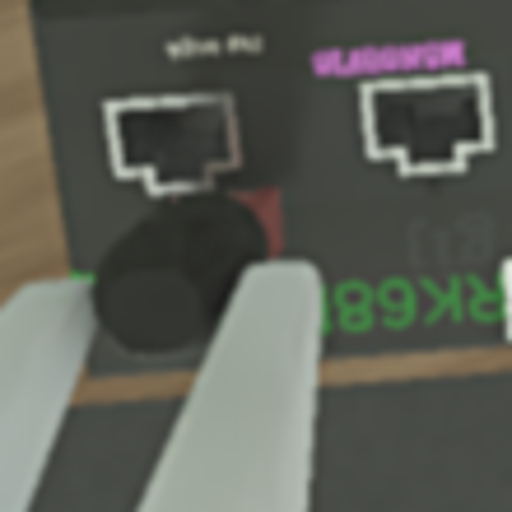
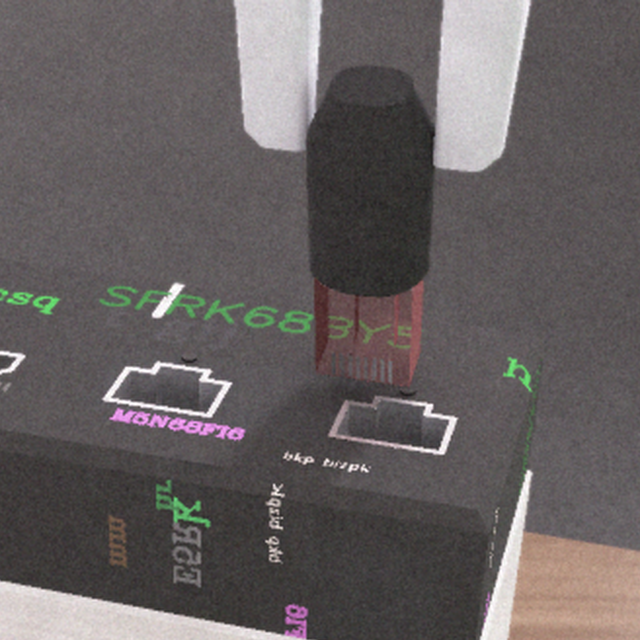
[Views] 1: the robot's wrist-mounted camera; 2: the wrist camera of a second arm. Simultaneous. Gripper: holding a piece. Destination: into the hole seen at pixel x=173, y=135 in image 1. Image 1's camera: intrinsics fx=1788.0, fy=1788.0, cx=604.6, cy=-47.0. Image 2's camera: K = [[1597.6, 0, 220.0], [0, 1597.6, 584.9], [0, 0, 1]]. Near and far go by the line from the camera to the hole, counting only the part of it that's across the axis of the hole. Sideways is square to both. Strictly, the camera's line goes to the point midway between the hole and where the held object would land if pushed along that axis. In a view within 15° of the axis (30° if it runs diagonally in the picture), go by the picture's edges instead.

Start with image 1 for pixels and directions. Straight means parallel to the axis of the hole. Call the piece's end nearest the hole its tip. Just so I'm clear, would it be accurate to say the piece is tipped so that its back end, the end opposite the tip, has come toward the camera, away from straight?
Yes
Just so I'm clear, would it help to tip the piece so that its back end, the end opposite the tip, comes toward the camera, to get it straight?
No
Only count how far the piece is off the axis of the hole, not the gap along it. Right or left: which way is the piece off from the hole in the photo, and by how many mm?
Right, 9.3 mm
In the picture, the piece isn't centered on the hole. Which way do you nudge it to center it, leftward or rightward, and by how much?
Leftward, 9.3 mm
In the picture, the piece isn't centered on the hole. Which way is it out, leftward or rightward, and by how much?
Rightward, 9.3 mm
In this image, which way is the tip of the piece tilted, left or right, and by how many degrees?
Right, 5.7 degrees
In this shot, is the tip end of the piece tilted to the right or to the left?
It's tilted to the right.
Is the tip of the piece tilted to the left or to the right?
The tip is tilted to the right.
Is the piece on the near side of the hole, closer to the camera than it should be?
No
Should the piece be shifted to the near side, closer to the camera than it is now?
Yes
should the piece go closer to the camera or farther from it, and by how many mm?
closer to the camera, 5.8 mm
